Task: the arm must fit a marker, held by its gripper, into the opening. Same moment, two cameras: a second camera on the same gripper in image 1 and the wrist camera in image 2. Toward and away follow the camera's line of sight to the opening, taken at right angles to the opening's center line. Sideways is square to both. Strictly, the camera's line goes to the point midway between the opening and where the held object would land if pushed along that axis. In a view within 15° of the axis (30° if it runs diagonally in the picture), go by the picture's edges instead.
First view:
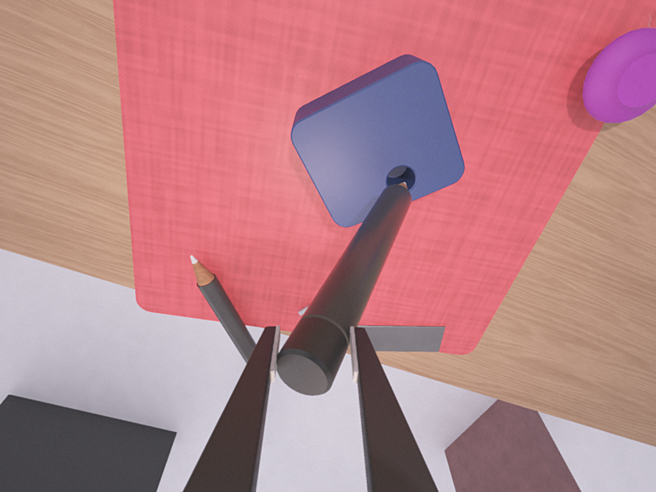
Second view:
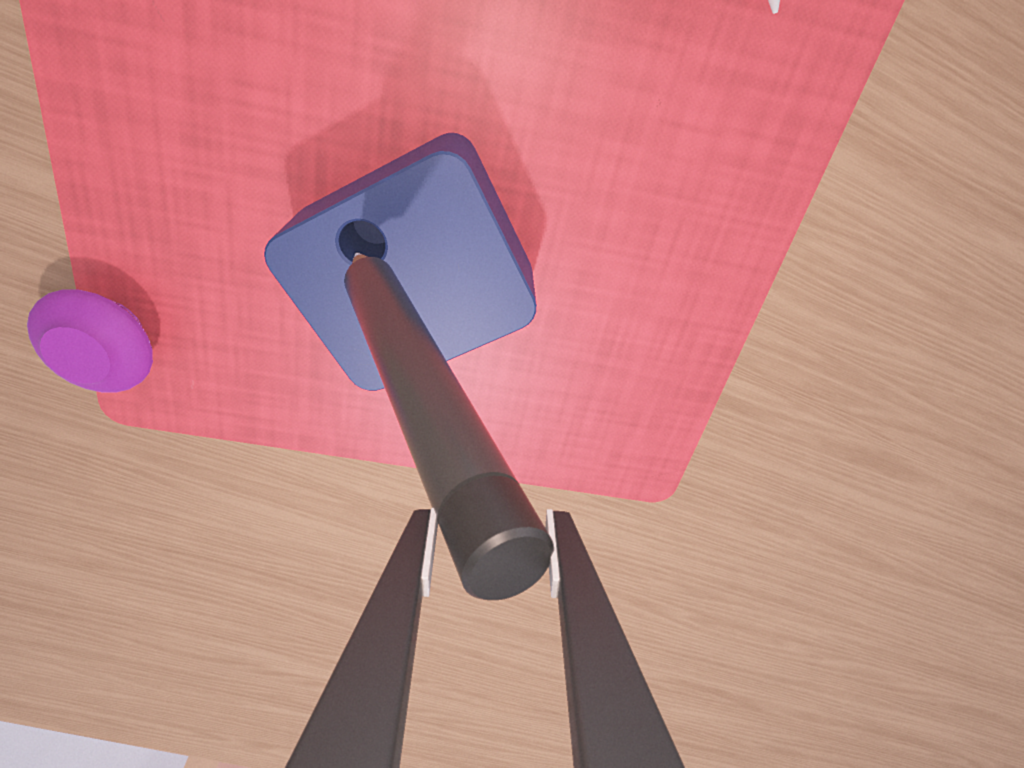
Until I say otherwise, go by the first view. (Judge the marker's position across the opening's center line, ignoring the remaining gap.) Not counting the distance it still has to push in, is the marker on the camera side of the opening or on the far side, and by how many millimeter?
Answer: On the camera side, 1.0 mm.

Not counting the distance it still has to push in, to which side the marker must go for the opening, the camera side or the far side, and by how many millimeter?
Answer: To the far side, 1.0 mm.

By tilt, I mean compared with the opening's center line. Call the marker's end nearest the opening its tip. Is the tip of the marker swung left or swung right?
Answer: It's swung right.

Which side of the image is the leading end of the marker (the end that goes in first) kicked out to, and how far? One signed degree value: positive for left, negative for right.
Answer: -17°

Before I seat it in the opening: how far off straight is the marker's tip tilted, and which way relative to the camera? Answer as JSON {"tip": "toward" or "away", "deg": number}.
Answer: {"tip": "away", "deg": 12}

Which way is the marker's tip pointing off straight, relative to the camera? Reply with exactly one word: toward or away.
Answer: away

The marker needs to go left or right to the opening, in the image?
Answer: Left

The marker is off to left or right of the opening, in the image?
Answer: Right
